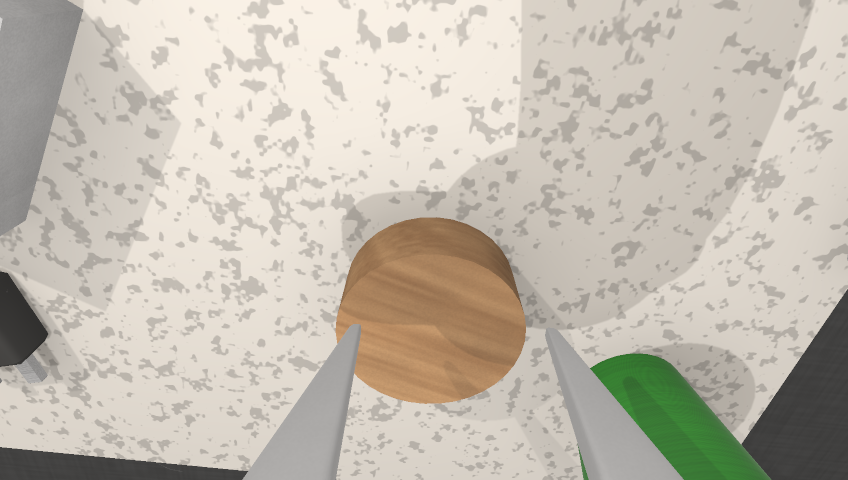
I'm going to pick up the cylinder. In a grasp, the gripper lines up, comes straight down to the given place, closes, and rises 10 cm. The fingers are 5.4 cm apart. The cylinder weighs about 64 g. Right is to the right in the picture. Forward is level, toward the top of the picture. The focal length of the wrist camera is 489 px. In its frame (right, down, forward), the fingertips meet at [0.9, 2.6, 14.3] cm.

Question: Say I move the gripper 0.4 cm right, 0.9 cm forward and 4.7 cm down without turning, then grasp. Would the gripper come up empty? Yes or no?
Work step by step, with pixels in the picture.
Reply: Open fingertips: [384, 226] and [531, 229]
Their height above the table: 0.9 cm
Way in: clear.
The fingers overlap it by 1.9 cm from their tips.
They only catch its edge, so the first finger pushes it aside.
Answer: Yes

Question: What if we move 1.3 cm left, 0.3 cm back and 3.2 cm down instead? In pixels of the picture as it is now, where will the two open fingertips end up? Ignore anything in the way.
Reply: [335, 275] and [488, 278]

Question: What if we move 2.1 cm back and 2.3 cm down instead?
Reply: [372, 334] and [524, 337]

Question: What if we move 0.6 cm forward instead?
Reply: [358, 312] and [546, 315]

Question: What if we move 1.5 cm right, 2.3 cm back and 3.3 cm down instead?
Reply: [415, 320] and [559, 322]
